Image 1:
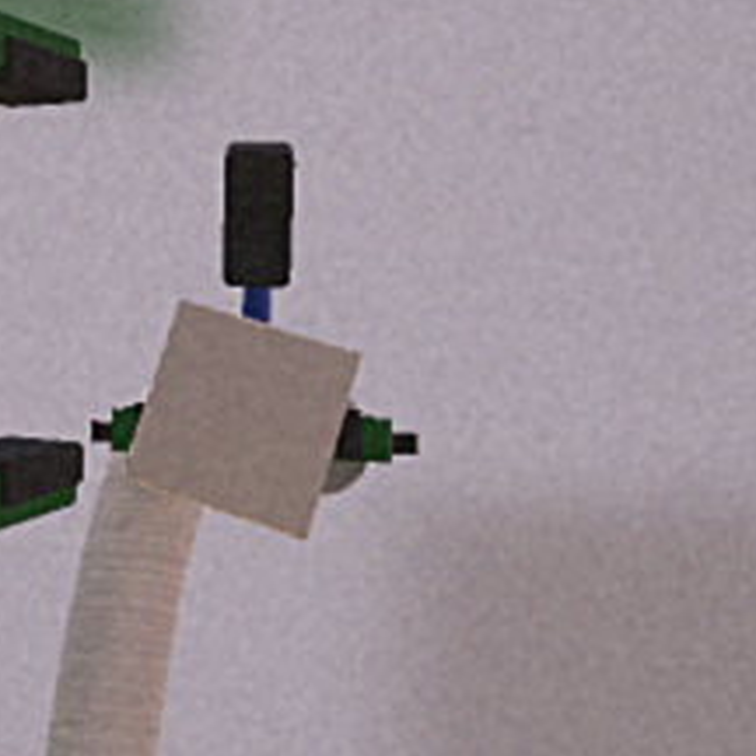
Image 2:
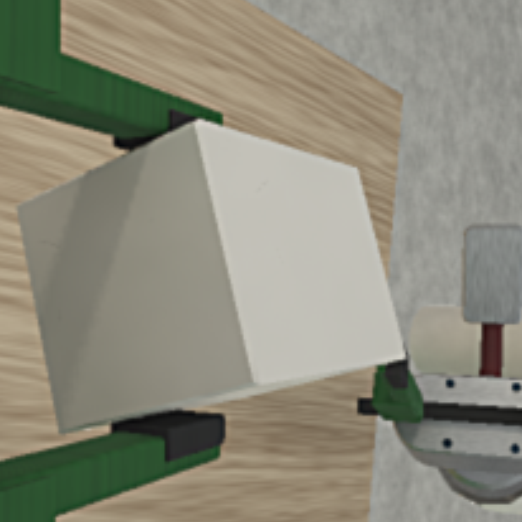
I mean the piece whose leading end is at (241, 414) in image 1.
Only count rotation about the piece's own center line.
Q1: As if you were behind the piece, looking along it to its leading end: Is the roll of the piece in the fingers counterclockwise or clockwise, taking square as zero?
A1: counterclockwise
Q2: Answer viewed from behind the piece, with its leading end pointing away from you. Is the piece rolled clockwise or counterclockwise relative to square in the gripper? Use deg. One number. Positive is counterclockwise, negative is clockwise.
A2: +16
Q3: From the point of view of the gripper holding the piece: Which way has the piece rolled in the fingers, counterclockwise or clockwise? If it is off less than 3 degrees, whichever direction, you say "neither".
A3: counterclockwise
